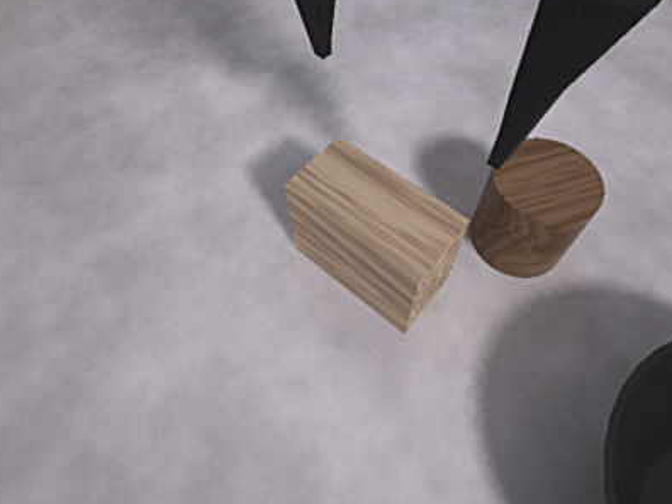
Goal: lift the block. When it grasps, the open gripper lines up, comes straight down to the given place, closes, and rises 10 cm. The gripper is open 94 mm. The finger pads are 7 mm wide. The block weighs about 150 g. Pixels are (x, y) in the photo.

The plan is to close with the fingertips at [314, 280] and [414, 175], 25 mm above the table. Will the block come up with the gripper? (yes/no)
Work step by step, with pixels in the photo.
Way in: clear.
The fingers overlap it by 43 mm from their tips.
Width at the pads: 43 mm
Once gripped, the pads press on it head-on.
Weight: about 150 g
Center of mass: [371, 235], 9 mm horizontally from the middle of where it's gripped
The pads can hold that.
Answer: yes
